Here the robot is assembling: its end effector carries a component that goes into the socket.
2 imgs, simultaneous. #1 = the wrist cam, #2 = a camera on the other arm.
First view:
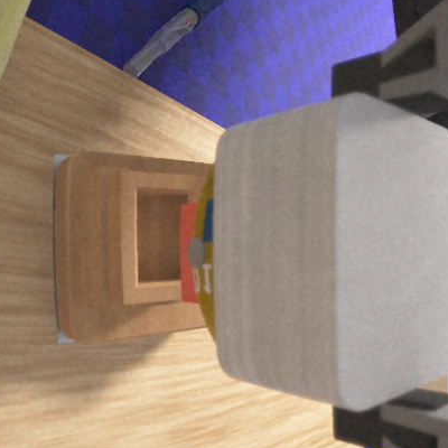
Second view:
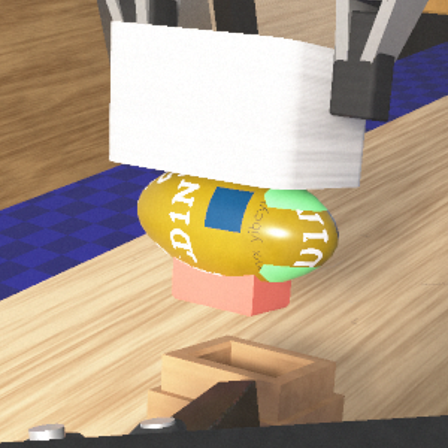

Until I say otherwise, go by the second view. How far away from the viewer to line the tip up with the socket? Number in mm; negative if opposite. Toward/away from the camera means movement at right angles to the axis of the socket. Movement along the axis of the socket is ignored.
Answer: +0.6

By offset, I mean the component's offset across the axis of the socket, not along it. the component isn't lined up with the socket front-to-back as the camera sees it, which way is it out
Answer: forward, toward the camera

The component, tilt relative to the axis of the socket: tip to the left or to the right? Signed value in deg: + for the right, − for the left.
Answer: 0.0

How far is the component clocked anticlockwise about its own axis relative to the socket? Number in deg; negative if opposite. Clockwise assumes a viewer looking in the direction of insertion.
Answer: -1.1

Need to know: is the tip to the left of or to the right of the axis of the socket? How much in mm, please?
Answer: left, 5.2 mm

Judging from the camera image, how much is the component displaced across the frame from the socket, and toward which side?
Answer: 5.2 mm toward the left
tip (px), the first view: (205, 252)
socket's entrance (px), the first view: (165, 237)
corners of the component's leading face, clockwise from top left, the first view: (180, 207), (228, 210), (229, 295), (181, 298)
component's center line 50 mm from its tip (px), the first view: (385, 251)
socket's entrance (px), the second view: (251, 358)
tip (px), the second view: (231, 302)
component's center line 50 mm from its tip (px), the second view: (244, 66)
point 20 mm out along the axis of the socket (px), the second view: (257, 271)
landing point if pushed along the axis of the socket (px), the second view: (228, 357)
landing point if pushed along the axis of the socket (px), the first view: (177, 253)
